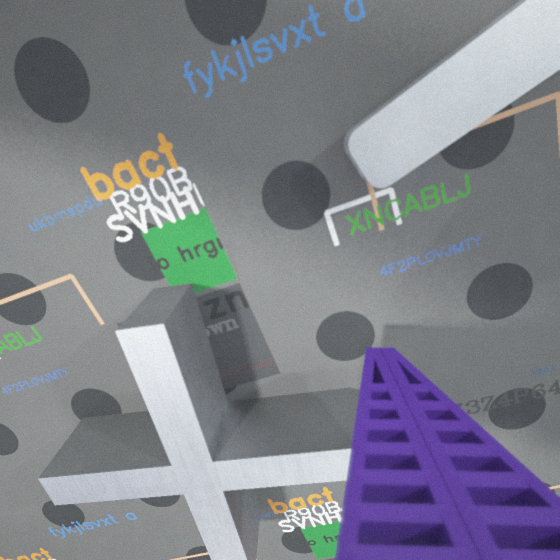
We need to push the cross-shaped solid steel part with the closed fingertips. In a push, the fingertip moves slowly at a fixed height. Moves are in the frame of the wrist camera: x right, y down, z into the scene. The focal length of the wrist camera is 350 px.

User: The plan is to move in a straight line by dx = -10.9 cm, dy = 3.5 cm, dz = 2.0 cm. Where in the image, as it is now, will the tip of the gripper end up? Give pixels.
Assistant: (86, 442)

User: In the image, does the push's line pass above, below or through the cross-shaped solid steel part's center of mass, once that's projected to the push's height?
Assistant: Above it

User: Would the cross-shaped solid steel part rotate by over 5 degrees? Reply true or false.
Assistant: true
